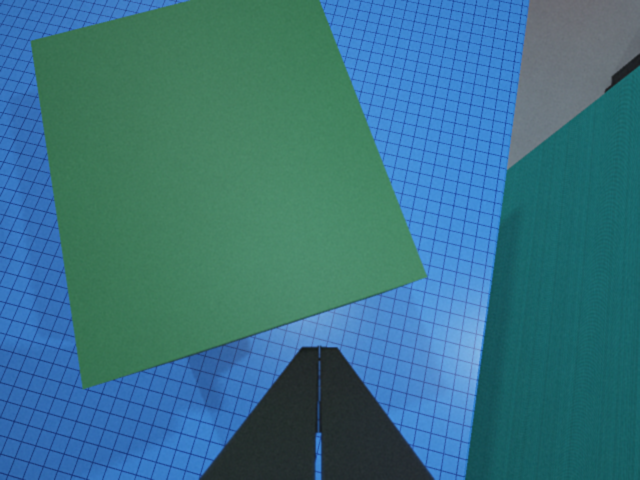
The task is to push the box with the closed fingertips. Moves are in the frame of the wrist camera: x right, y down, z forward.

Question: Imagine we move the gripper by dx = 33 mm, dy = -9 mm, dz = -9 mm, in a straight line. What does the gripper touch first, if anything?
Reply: Nothing

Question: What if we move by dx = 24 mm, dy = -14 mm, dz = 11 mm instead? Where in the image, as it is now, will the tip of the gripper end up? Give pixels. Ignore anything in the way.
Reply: (369, 326)

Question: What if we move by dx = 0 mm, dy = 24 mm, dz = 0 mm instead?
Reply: (319, 418)
